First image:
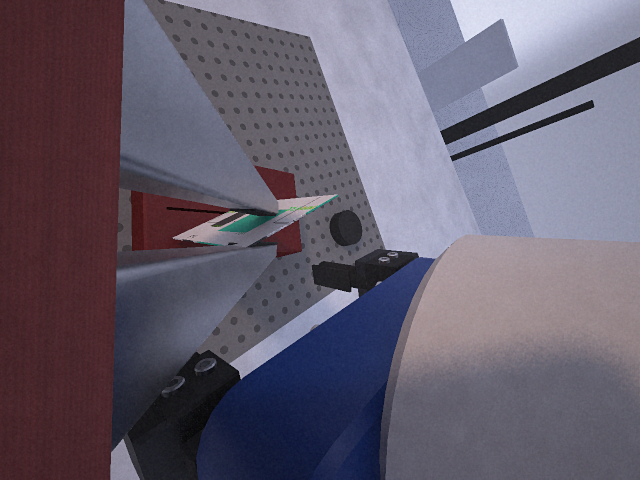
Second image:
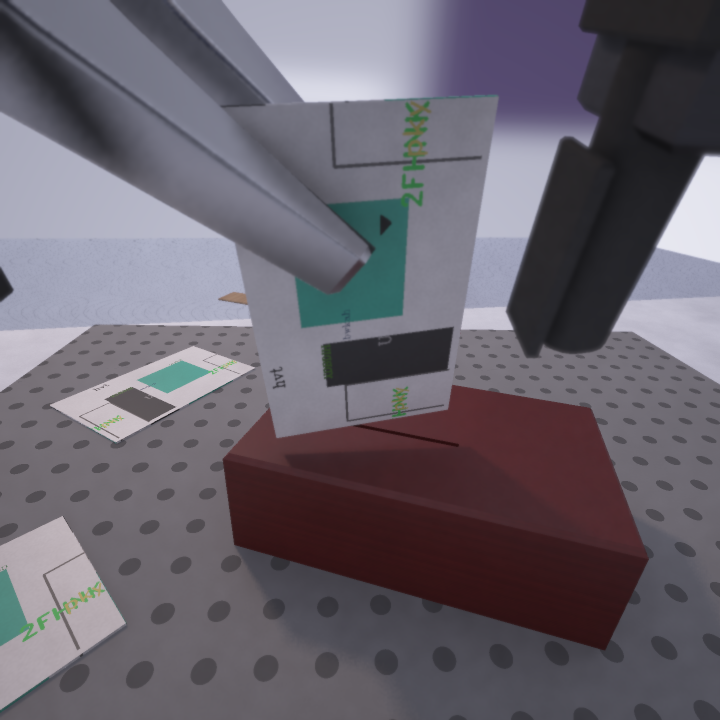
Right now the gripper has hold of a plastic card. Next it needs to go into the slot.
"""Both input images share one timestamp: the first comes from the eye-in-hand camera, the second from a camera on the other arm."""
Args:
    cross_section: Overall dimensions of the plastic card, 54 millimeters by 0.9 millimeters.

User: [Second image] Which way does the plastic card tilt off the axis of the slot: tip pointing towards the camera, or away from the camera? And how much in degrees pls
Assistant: 13° away
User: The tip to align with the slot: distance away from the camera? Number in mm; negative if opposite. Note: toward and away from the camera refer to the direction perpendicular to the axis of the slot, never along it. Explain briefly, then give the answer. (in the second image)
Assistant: The second image: tip at (364, 422), slot at (374, 428)
The first image: tip at (213, 219), slot at (212, 211)
Let g be the gap along the axis, d the offset away from the second image's camera, and s the offset to the right in the second image
s ≈ -3.2 mm
In the second image it looks 1.7 mm out along the axis: 0.81 g + 0.58 d + 0.01 s = 1.7
In the first image it looks 4.4 mm across the axis (down is positive): -0.92 d + 0.38 s = 4.4
Solving: g = 6.5 mm, d = -6.1 mm
Answer: +6.1
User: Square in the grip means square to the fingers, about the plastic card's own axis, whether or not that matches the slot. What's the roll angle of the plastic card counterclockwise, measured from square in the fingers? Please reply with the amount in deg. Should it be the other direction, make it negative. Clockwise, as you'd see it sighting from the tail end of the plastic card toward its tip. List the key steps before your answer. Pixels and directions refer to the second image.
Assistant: Across its tip, its midline runs from (281, 436) to (443, 409)
Square in the fingers, that would run from (288, 406) to (447, 440)
So it's rolled about 28° counterclockwise
Answer: +28
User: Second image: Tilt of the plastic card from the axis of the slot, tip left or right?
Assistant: right
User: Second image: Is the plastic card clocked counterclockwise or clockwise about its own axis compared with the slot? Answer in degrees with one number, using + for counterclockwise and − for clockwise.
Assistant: +28
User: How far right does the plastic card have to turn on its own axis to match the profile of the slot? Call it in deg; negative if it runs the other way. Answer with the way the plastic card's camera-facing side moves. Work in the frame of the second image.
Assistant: -28
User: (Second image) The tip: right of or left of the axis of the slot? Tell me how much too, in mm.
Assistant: 3.2 mm left
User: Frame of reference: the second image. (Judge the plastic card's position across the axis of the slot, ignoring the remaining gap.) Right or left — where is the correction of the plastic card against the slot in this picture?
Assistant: Right
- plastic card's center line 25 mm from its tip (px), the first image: (231, 219)
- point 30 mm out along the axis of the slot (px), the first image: (231, 198)
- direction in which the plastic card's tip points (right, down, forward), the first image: [-0.68, -0.05, 0.73]
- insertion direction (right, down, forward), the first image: [-0.66, 0.18, 0.73]
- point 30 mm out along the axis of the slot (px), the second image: (379, 345)
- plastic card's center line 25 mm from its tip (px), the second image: (363, 360)
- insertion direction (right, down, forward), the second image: [-0.04, 0.90, 0.43]
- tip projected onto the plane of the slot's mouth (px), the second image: (364, 439)
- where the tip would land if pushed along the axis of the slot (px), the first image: (210, 221)
